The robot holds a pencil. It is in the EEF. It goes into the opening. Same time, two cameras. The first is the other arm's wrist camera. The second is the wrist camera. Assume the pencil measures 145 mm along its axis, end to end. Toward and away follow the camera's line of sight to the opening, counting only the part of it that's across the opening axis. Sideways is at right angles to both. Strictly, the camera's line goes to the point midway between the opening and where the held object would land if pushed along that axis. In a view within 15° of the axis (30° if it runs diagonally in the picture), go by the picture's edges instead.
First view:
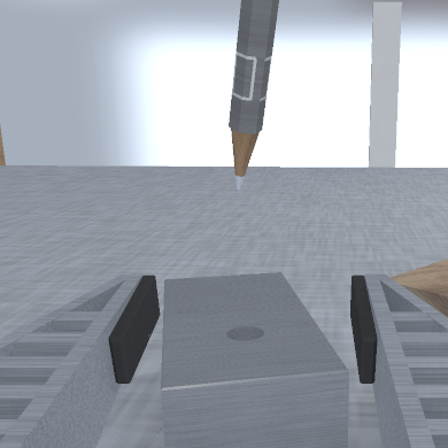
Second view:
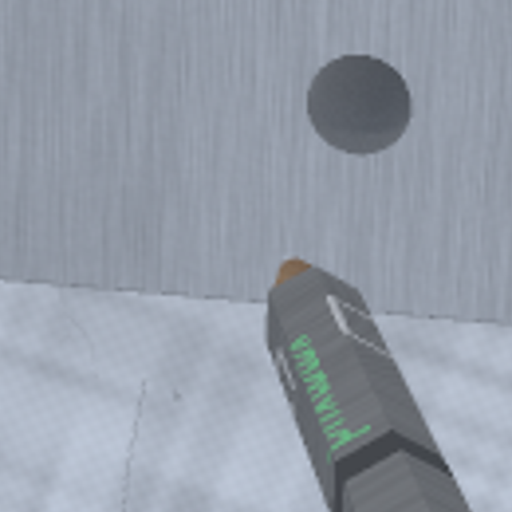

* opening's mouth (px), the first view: (245, 333)
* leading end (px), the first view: (238, 189)
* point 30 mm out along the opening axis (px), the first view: (241, 212)
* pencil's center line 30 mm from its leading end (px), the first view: (254, 54)
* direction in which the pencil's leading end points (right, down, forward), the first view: [-0.16, 0.85, 0.51]
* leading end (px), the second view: (287, 258)
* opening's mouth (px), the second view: (359, 104)
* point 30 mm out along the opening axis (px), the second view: (295, 223)
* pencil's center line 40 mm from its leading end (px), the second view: (366, 438)
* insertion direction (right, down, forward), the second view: [0.01, -0.26, 0.97]
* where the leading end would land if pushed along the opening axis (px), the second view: (363, 112)
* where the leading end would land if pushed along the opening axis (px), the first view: (242, 334)
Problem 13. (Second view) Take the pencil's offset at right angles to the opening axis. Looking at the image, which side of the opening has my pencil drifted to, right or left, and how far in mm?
Right, 0.7 mm
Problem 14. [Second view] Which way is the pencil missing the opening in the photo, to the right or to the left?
It's missing it to the right.
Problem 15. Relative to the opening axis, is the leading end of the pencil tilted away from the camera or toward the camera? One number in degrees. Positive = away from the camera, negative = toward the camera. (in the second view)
13
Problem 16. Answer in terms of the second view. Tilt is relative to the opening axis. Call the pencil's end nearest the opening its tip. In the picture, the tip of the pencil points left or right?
left
